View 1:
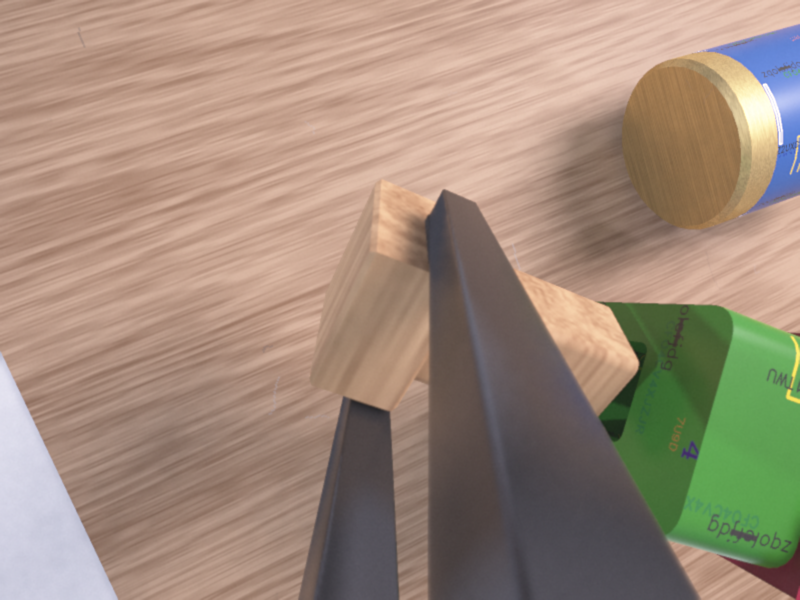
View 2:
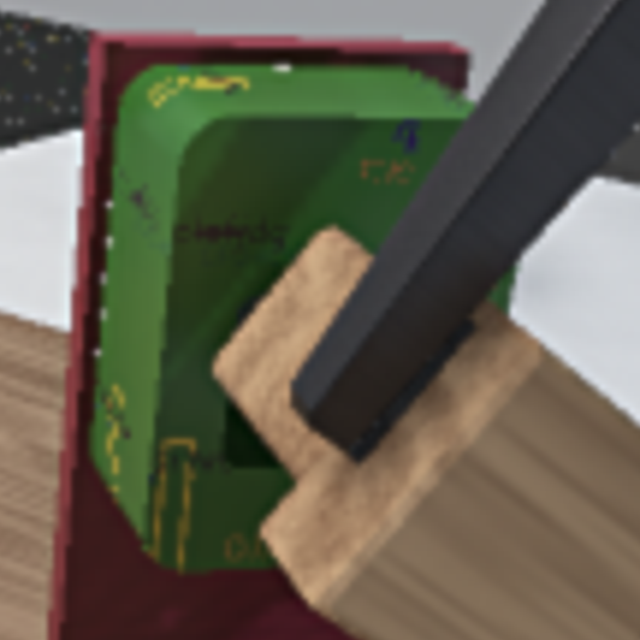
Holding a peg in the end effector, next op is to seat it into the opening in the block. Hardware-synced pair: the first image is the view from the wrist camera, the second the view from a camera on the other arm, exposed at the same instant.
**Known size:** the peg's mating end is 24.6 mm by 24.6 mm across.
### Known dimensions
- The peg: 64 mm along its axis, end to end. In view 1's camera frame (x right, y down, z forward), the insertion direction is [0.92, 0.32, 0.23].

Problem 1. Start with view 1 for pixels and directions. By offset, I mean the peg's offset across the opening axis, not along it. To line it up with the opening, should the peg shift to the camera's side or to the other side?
the other side

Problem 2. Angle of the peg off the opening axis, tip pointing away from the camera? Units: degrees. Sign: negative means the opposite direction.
0

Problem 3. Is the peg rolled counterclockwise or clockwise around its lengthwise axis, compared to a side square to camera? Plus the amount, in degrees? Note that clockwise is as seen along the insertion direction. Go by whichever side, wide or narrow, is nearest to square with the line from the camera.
Clockwise, 31°

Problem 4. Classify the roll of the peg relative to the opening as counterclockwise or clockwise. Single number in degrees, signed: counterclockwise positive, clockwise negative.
-35
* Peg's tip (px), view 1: [592, 369]
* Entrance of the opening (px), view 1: [604, 385]
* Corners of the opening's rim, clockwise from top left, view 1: [591, 335], [649, 343], [619, 444], [565, 421]
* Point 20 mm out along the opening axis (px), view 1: [537, 362]
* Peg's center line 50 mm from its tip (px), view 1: [403, 298]
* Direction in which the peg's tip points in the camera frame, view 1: [0.91, 0.34, 0.23]
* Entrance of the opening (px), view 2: [316, 381]
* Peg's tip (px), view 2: [334, 348]
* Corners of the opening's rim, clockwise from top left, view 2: [239, 294], [414, 293], [388, 462], [219, 468]
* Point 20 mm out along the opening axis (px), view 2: [370, 437]
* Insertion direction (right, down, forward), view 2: [-0.26, -0.44, 0.86]
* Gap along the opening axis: 10.1 mm
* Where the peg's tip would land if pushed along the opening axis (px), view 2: [307, 322]
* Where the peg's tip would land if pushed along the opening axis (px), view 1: [626, 381]
